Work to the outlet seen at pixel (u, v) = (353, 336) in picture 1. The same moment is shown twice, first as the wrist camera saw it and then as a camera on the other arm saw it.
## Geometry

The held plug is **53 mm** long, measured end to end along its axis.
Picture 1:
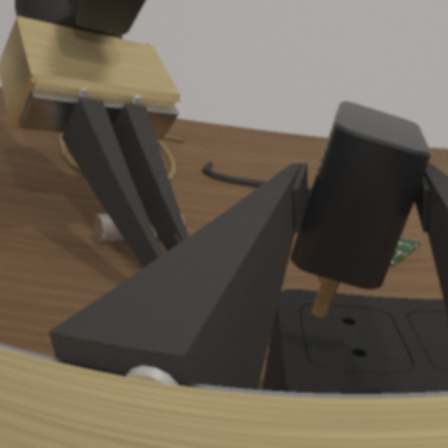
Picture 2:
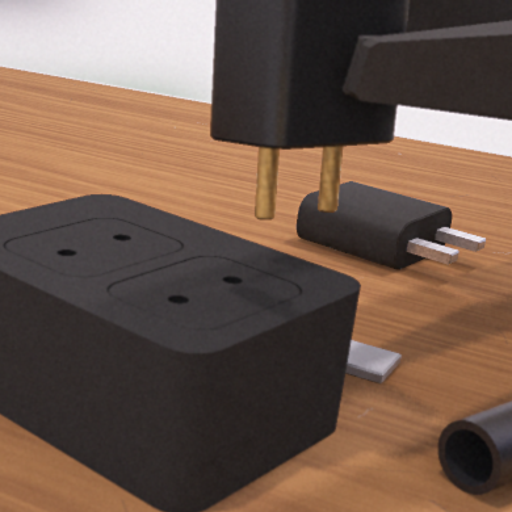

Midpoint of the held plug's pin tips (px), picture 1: [321, 296]
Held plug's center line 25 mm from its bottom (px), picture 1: [348, 221]
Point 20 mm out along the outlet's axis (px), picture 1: [365, 283]
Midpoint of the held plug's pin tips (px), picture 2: [296, 214]
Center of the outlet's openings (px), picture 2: [206, 289]
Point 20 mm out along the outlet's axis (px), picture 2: [213, 204]
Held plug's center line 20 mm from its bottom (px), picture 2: [304, 119]
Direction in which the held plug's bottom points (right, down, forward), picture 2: [-0.03, 0.93, 0.36]
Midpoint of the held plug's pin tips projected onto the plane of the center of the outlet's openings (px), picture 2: [285, 297]
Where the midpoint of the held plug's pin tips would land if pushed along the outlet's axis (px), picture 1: [310, 351]

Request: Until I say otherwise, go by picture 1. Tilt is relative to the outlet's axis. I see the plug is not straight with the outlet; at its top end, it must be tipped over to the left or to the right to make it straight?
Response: It must be tipped to the left.

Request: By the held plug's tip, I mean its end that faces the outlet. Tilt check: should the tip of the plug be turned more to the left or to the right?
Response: right

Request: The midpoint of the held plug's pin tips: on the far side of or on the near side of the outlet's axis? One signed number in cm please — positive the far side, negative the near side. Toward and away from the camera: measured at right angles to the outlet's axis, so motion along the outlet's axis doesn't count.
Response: -1.42

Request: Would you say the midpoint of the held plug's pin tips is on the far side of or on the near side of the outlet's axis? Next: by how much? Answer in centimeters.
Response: 1.42 cm to the near side

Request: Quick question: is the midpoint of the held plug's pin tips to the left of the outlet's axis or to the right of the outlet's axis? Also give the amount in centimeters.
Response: 1.16 cm left

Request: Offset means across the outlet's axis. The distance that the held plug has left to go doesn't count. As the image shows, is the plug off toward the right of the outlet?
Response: No

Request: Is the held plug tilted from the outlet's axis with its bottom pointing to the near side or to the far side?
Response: Far side

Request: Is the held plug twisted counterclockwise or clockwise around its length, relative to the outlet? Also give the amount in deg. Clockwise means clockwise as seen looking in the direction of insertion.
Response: 10° clockwise

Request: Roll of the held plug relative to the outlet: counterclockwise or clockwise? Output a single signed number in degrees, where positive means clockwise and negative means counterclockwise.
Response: 10

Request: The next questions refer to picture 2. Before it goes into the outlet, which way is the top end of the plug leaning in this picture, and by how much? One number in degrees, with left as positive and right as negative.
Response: 3°

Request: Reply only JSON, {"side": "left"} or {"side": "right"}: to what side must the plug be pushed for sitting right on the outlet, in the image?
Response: {"side": "left"}

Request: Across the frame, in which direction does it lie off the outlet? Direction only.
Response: right
